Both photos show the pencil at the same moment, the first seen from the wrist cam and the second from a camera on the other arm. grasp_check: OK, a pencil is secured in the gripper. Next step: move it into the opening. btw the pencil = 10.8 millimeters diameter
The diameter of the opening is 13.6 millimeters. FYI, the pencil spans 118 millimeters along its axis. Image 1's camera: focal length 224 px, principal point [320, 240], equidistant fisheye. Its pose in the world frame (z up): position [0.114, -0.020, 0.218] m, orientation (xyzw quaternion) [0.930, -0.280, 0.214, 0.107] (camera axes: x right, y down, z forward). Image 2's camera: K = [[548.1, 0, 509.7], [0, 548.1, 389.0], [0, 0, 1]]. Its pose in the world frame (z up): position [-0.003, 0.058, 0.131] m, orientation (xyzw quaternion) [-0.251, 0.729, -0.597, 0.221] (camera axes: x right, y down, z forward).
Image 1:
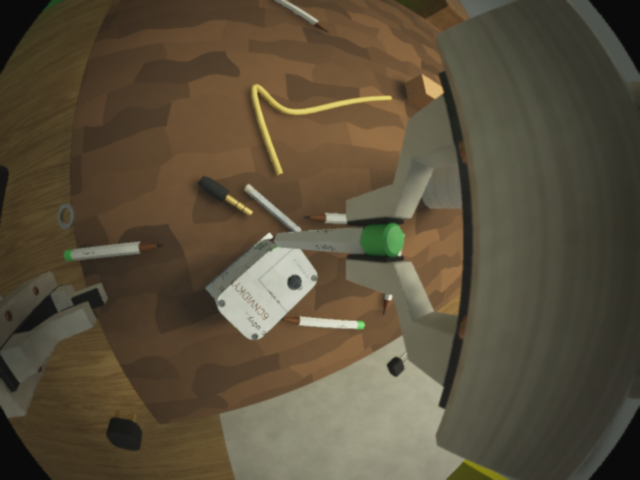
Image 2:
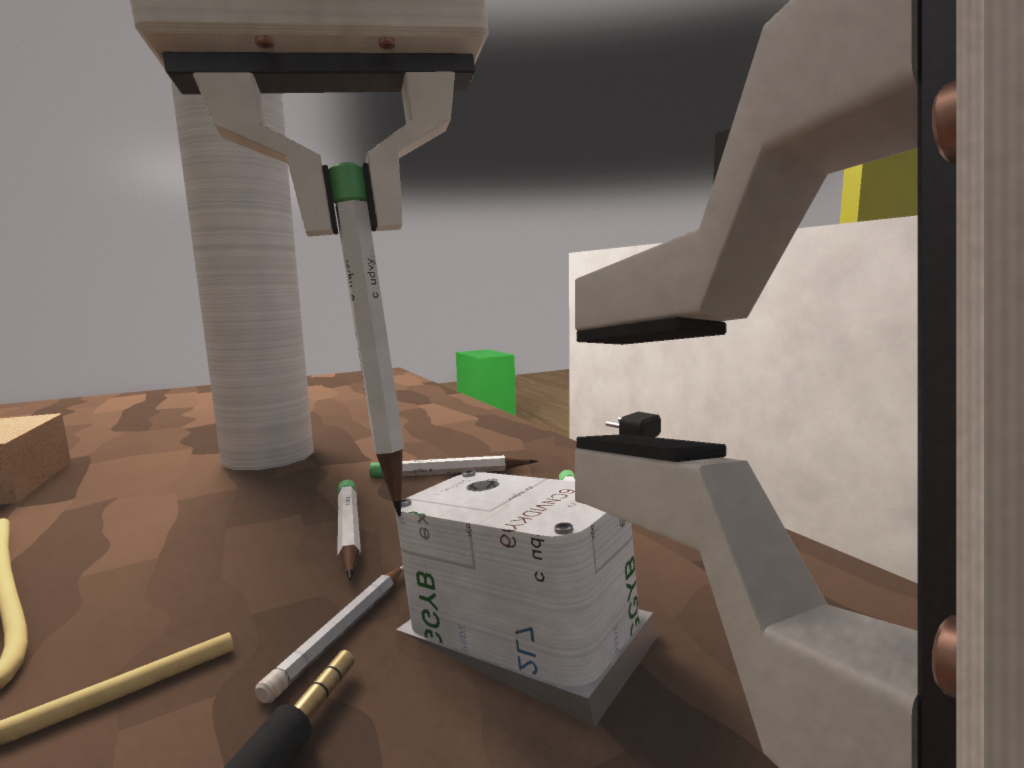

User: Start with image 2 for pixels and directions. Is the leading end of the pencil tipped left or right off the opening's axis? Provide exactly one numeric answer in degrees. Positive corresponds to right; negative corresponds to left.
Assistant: 1

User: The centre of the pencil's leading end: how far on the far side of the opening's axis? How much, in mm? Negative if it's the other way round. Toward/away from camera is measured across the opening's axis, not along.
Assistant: -26.0

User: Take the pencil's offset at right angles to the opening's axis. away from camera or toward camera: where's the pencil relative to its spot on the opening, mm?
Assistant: toward camera, 26.0 mm
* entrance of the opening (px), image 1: [294, 282]
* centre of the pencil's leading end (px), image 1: [269, 240]
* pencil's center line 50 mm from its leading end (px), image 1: [298, 240]
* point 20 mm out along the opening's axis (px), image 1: [306, 287]
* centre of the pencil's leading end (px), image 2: [399, 516]
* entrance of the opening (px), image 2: [482, 485]
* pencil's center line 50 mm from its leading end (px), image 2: [377, 374]
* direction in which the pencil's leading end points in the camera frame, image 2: [0.12, 0.98, 0.13]
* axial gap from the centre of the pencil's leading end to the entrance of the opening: 1.6 mm
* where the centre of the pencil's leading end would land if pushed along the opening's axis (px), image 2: [400, 520]
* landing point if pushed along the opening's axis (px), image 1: [268, 239]
